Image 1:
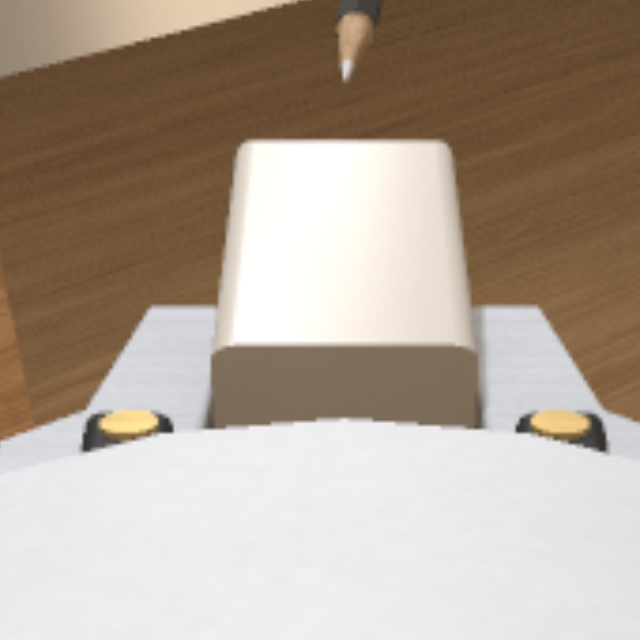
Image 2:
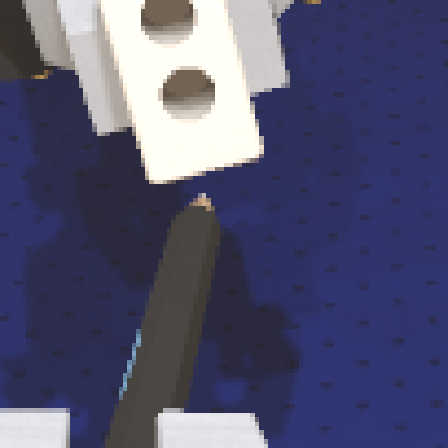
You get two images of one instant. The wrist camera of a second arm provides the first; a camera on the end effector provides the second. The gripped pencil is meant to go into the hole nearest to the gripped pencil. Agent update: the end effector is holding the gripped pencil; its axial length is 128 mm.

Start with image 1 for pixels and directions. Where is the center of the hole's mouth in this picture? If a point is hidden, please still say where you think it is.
(341, 340)

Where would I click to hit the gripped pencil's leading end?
(345, 79)

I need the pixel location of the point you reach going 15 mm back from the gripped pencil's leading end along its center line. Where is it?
(355, 34)

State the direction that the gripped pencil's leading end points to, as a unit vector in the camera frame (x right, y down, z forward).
[-0.11, 0.54, -0.84]

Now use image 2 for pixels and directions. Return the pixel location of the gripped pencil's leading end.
(204, 196)

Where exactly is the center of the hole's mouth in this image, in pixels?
(188, 94)

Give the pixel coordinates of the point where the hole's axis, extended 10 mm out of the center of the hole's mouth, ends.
(190, 106)

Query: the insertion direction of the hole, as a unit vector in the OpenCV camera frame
[0.01, -0.29, 0.96]

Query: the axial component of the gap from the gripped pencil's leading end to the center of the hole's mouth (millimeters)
66

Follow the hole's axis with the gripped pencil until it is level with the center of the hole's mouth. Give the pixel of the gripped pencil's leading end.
(187, 101)

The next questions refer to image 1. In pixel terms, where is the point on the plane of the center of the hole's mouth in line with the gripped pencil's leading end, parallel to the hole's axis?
(345, 349)

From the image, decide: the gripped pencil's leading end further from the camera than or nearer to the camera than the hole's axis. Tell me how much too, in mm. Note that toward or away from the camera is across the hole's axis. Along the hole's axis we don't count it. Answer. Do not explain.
1 mm further

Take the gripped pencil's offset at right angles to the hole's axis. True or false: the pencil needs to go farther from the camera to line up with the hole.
False

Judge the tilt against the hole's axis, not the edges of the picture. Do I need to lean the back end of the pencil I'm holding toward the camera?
No.

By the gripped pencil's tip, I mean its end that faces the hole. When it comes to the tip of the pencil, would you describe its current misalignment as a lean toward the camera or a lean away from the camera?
Away

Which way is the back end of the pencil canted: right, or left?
It's canted right.

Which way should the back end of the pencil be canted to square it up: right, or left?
It should be canted left.

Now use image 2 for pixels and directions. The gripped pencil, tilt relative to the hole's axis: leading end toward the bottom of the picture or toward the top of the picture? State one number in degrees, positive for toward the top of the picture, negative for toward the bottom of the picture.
0

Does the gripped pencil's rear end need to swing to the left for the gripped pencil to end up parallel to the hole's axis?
no
